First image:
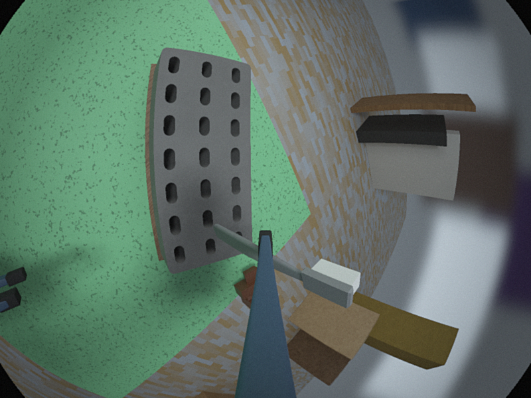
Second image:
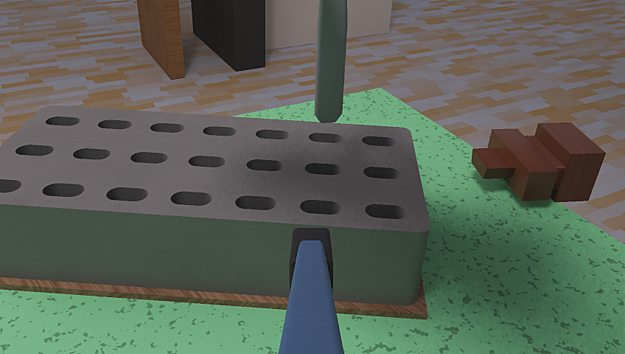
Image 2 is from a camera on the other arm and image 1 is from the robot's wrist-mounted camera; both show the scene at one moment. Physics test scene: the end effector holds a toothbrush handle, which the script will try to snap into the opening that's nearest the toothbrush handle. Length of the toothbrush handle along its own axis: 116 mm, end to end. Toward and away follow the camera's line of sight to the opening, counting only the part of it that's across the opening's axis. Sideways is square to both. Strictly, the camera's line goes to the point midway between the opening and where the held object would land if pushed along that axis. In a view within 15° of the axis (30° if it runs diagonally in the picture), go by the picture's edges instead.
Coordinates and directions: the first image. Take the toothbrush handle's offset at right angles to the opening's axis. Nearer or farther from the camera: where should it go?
farther
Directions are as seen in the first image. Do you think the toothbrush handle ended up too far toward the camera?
Yes
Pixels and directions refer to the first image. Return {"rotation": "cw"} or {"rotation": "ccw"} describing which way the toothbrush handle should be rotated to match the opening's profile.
{"rotation": "cw"}
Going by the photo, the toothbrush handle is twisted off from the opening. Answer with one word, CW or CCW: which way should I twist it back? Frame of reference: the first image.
CW
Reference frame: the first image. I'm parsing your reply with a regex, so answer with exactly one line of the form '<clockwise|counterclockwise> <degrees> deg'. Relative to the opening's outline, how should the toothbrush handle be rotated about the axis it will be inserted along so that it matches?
clockwise 15.9 deg
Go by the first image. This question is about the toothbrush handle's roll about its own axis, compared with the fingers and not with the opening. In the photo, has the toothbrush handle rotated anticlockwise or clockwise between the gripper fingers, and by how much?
It has rotated 15.9° anticlockwise between the fingers.
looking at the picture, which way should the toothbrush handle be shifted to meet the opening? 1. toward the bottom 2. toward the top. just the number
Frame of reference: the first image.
2
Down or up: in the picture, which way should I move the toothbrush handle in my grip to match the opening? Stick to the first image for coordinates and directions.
up
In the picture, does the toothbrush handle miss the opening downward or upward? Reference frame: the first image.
It misses downward in the picture.
